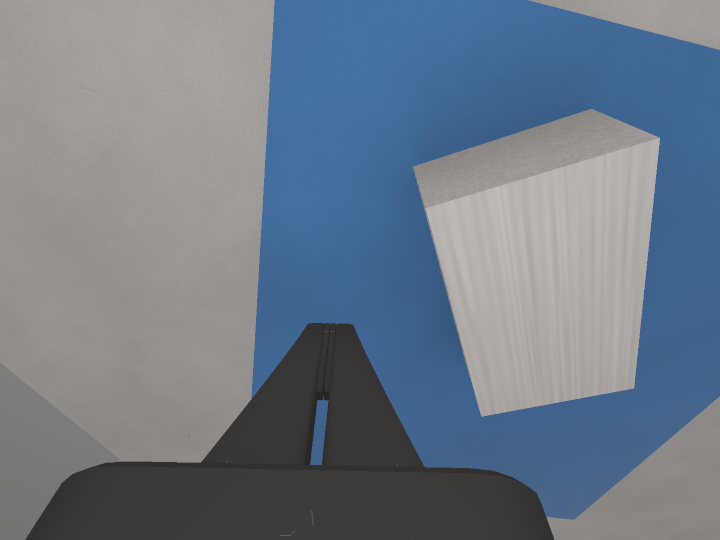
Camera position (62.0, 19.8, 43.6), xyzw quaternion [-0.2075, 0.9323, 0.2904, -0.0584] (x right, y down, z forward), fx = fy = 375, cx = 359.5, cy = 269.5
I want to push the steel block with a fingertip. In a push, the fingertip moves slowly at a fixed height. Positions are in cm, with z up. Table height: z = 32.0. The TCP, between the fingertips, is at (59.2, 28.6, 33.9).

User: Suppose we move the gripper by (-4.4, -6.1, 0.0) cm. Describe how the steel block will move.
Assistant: It slides, and turns clockwise by about 40° (seen from above).

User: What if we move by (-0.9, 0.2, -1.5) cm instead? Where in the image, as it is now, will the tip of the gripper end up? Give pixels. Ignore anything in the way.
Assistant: (353, 311)

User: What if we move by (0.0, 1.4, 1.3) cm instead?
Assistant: (311, 381)
